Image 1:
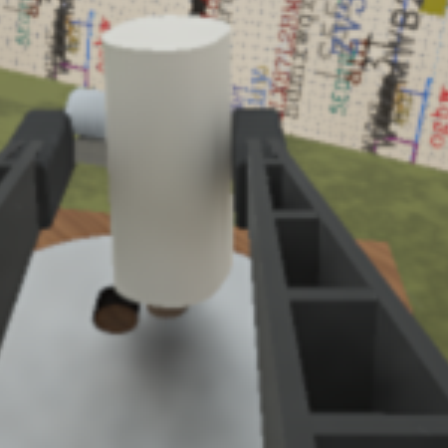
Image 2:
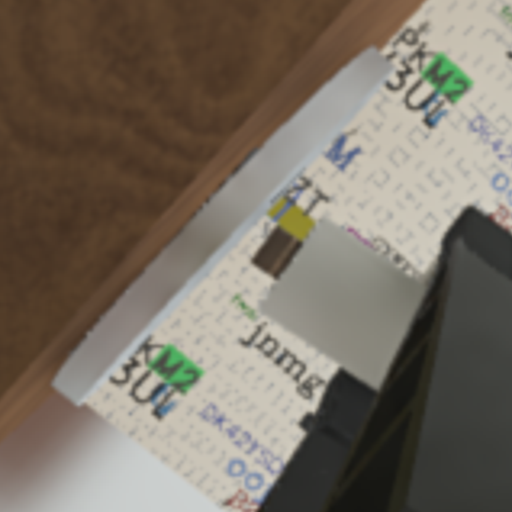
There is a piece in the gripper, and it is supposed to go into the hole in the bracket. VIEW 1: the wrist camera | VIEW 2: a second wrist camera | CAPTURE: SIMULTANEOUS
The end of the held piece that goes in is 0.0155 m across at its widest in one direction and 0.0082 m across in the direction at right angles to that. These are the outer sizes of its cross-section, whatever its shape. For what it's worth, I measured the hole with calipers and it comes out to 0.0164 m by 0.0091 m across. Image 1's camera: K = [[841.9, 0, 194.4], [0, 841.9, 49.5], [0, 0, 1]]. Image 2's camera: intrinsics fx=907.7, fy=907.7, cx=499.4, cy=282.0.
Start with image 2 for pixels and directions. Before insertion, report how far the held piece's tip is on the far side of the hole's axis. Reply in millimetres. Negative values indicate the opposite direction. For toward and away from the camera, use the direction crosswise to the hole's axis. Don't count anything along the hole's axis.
4.4
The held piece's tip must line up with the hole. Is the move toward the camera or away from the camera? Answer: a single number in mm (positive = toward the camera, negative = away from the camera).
4.4
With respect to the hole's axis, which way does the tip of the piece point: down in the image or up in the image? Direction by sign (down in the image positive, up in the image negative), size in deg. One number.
7.2
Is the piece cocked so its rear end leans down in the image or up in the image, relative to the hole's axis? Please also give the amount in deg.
Up, 7.2 degrees
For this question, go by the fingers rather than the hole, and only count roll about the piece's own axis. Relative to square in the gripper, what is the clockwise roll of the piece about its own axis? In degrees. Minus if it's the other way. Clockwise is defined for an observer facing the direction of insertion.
19.9
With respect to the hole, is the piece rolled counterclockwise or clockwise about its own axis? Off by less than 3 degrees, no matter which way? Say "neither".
Clockwise
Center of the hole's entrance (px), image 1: [117, 308]
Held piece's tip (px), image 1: [174, 297]
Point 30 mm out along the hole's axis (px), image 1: [128, 173]
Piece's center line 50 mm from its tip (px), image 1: [168, 56]
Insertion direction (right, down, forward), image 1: [-0.10, 0.95, 0.31]
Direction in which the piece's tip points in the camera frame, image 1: [0.02, 0.96, 0.27]
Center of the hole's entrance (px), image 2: [286, 187]
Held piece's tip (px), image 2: [263, 242]
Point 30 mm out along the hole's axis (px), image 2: [409, 298]
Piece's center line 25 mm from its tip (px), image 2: [375, 319]
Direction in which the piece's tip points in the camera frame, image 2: [-0.79, -0.57, -0.22]
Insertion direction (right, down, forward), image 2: [-0.71, -0.67, -0.22]
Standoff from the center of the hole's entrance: 3.6 mm
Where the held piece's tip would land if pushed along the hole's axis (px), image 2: [247, 229]
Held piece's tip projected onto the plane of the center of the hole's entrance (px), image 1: [172, 313]
